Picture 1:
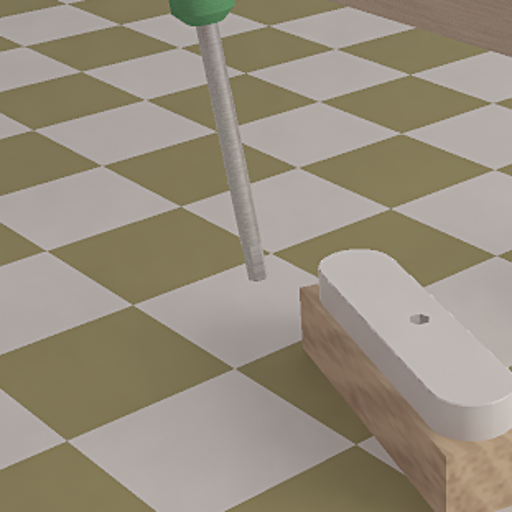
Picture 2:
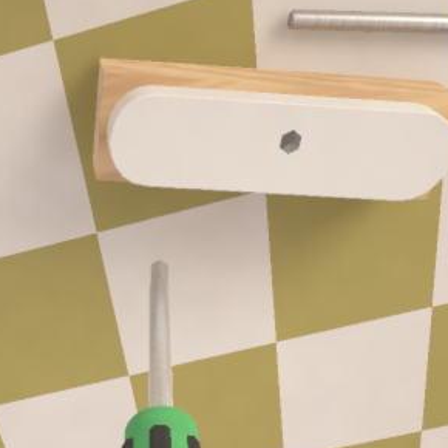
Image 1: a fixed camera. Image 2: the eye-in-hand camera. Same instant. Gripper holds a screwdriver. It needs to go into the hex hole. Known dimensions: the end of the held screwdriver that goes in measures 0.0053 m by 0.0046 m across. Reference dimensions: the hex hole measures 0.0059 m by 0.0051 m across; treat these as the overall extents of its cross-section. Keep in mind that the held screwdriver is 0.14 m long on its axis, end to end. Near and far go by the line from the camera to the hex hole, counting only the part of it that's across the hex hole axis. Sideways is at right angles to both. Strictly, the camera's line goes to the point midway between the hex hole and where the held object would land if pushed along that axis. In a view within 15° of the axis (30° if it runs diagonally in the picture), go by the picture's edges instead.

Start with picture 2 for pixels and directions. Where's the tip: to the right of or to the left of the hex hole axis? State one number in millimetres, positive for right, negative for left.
-43.3
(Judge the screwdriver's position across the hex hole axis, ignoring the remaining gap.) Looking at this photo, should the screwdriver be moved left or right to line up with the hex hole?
It should be moved right.
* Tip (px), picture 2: [159, 268]
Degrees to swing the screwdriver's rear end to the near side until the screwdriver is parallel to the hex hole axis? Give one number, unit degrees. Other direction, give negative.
+1
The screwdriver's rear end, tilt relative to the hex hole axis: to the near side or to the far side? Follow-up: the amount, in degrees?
1° to the far side
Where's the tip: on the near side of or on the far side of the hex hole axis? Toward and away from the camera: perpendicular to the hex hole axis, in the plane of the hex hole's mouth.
Far side
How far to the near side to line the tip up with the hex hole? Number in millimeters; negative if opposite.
+8.2
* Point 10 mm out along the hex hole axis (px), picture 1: [418, 284]
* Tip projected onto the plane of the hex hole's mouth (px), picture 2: [157, 260]
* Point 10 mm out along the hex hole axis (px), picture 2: [300, 153]
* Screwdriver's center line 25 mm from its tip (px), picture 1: [240, 188]
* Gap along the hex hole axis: 5.4 mm
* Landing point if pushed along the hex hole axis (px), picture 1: [259, 296]
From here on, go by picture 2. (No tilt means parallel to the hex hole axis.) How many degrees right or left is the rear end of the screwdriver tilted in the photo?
7° left.
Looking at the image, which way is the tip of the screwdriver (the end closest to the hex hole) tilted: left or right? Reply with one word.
right
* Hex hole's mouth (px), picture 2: [290, 142]
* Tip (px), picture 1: [258, 277]
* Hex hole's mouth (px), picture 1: [419, 319]
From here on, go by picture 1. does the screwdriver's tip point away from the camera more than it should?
no
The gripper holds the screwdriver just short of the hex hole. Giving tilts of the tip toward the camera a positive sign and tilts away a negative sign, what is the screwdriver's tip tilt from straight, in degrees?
+3°
